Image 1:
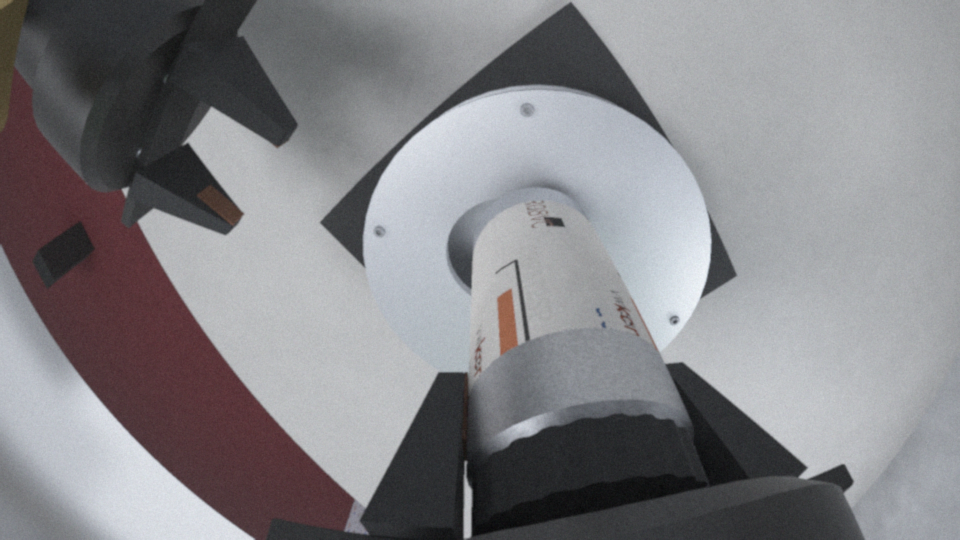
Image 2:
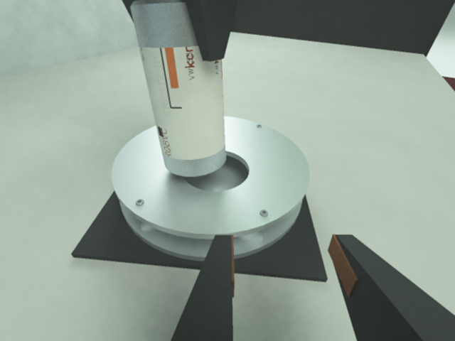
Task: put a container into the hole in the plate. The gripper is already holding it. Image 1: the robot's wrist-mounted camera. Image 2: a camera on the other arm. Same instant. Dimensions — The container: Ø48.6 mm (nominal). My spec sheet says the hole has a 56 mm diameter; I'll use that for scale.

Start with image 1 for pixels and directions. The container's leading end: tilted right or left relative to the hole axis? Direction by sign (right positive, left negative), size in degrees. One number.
-6
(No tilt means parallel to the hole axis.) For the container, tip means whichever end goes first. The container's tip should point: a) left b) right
b
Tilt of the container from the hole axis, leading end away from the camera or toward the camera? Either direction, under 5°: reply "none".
none
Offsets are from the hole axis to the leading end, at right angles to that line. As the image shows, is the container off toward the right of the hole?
Yes
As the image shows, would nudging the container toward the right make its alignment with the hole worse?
Yes
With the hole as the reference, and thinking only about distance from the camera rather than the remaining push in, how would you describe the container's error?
Closer to the camera than the target
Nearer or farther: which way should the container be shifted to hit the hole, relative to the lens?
Farther
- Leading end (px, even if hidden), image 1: (533, 241)
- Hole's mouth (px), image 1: (508, 257)
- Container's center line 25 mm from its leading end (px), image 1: (541, 274)
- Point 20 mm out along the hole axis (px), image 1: (505, 281)
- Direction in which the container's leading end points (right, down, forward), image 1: [0.00, -0.52, 0.85]
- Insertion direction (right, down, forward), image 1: [0.11, -0.51, 0.85]
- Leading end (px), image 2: (195, 160)
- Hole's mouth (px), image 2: (215, 168)
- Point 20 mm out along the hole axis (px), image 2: (215, 147)
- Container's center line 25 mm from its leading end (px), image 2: (192, 131)
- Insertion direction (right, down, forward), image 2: [-0.04, 0.79, 0.62]
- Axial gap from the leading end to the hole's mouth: 7.5 mm
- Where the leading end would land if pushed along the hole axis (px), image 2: (196, 168)
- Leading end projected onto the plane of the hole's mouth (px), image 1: (532, 233)
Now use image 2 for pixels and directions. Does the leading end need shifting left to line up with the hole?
No
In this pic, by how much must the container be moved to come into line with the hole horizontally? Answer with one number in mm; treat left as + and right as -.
-15.8 mm
